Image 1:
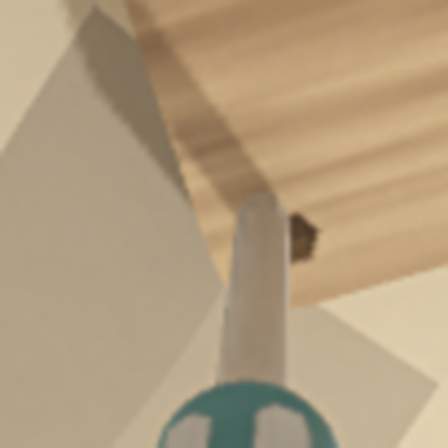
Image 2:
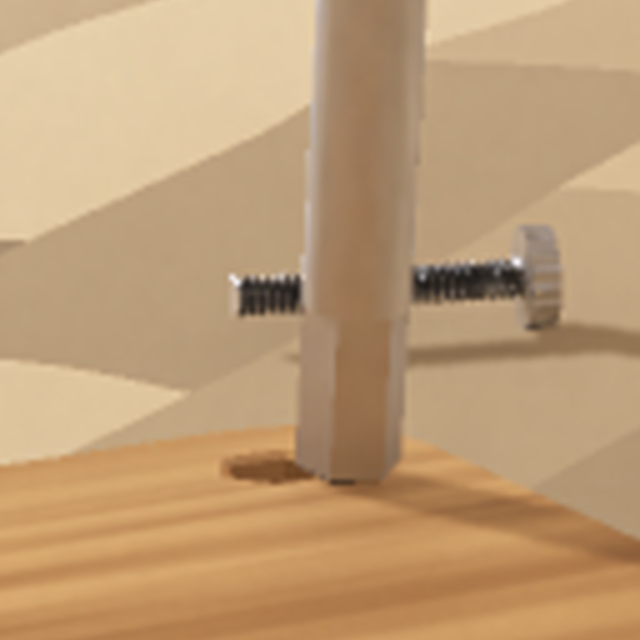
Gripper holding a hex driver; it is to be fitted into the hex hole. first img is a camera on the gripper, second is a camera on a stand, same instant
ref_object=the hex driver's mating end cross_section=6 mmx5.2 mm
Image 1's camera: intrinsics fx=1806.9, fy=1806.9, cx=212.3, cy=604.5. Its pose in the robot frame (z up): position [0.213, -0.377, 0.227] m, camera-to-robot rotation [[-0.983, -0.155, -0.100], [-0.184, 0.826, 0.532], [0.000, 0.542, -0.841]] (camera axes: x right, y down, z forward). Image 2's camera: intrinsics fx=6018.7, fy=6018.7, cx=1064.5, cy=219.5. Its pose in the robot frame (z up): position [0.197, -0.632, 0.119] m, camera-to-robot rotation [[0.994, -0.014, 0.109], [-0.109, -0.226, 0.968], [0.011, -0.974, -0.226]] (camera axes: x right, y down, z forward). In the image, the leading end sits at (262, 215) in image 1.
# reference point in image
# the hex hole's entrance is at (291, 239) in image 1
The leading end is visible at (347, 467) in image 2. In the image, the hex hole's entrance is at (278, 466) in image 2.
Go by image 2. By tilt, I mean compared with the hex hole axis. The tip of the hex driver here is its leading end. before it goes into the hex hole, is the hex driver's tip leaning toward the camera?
no
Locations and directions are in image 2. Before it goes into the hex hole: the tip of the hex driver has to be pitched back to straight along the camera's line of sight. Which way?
Toward the lens
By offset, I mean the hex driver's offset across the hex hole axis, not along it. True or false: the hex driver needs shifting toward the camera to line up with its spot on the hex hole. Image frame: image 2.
False
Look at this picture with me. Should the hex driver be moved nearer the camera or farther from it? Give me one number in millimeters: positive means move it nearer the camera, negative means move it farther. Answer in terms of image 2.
-2.5 mm
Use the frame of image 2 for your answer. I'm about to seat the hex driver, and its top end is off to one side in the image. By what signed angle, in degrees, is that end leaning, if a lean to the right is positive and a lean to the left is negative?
4°
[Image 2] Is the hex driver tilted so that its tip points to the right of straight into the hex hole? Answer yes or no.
no
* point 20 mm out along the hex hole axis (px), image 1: (297, 309)
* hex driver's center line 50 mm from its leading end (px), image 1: (255, 338)
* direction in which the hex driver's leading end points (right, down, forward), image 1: [0.04, -0.42, 0.91]
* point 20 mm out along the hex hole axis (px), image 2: (272, 119)
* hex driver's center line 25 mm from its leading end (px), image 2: (369, 46)
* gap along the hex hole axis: 0.5 mm
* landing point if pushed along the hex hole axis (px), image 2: (347, 476)
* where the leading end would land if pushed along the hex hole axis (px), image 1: (262, 213)
